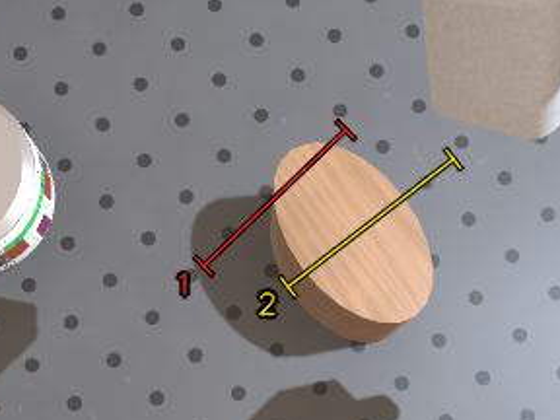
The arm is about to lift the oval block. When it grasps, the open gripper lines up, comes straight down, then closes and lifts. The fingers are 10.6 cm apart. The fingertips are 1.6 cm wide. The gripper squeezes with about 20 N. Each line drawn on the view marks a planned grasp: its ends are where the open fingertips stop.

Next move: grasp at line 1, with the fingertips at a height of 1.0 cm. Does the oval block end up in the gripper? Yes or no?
No
